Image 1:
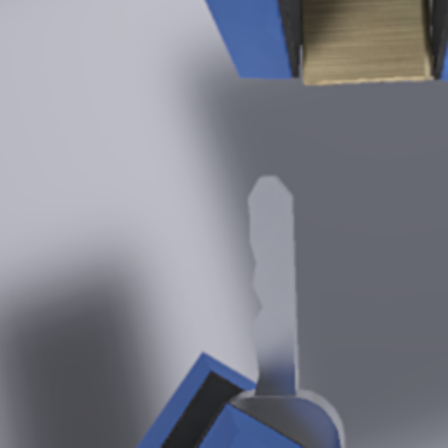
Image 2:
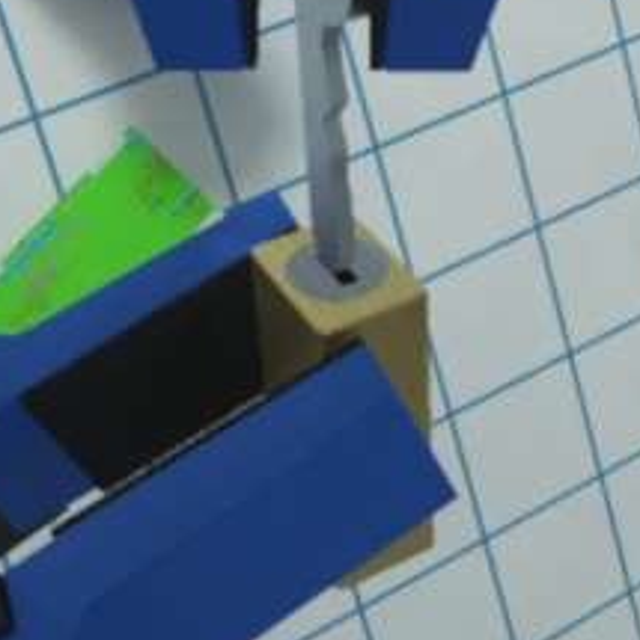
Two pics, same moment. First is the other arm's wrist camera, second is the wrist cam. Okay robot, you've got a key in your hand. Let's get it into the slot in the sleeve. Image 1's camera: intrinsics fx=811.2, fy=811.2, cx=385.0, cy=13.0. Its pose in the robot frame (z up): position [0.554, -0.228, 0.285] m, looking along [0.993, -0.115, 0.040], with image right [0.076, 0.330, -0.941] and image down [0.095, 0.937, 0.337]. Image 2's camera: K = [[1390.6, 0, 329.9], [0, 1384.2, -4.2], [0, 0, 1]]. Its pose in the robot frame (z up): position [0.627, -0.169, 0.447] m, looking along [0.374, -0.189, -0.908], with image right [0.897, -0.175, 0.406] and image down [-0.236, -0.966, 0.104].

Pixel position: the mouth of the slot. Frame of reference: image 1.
[372, 82]
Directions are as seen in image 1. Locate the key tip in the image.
[267, 176]
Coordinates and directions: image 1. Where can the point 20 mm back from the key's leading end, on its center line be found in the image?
[272, 313]
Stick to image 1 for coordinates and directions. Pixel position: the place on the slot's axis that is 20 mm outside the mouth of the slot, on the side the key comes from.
[377, 209]
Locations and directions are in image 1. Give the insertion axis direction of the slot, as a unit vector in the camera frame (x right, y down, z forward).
[-0.05, -0.99, 0.10]
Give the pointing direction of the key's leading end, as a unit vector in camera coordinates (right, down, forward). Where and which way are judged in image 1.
[-0.05, -0.99, 0.10]
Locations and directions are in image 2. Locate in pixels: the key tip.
[336, 265]
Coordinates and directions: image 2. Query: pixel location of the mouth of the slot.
[337, 268]
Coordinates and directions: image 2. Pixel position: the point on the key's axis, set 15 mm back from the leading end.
[328, 147]
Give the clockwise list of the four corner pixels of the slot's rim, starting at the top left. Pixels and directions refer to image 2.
[314, 256], [331, 249], [360, 280], [342, 287]
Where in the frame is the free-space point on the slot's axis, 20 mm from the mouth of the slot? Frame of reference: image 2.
[328, 129]
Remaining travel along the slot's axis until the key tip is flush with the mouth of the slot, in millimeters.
13.6 mm
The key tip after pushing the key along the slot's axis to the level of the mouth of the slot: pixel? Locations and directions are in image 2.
[342, 363]
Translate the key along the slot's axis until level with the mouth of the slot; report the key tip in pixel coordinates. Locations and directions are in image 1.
[265, 86]
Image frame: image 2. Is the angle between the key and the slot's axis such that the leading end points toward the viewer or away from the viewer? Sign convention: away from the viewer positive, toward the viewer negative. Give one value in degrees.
0
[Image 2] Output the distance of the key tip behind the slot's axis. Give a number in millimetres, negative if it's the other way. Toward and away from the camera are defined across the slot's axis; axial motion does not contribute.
-17.3
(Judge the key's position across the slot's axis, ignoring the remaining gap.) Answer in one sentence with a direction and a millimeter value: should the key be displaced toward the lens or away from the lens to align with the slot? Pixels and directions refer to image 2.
It should be displaced 17.3 mm away from the lens.
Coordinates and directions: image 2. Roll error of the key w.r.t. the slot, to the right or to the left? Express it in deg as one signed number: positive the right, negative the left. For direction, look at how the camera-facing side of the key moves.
0
